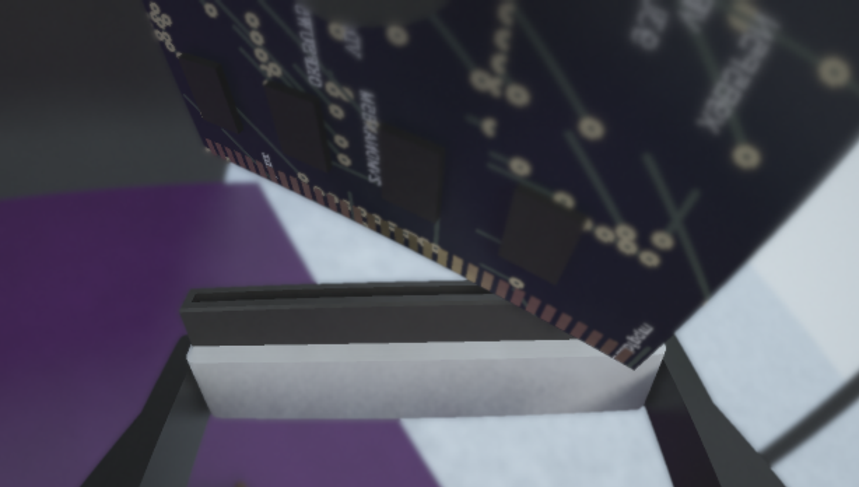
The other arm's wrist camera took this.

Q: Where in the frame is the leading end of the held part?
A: (397, 238)
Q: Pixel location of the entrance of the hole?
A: (425, 290)
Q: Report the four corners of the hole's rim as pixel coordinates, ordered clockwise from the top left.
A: (200, 293), (649, 284), (653, 293), (196, 302)
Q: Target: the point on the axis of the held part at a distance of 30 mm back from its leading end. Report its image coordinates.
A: (387, 39)
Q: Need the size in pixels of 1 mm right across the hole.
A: 7.4
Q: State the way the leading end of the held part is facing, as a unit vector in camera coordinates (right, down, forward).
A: [0.00, 0.38, 0.92]
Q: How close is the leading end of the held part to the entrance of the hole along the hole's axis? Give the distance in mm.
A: 8 mm
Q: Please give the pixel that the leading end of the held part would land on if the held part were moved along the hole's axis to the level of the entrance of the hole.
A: (400, 291)
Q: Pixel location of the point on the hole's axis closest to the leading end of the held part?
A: (423, 237)
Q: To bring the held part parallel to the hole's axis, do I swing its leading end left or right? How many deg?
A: Right, 1 deg
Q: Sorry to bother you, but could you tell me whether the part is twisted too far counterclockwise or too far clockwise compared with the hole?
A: Clockwise
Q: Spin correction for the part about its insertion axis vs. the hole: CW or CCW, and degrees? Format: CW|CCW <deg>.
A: CCW 31
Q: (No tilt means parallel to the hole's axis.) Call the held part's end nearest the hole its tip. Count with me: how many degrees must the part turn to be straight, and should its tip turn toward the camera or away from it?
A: 25 degrees, toward the camera.
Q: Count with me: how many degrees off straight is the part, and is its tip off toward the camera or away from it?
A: 25 degrees, away from the camera.
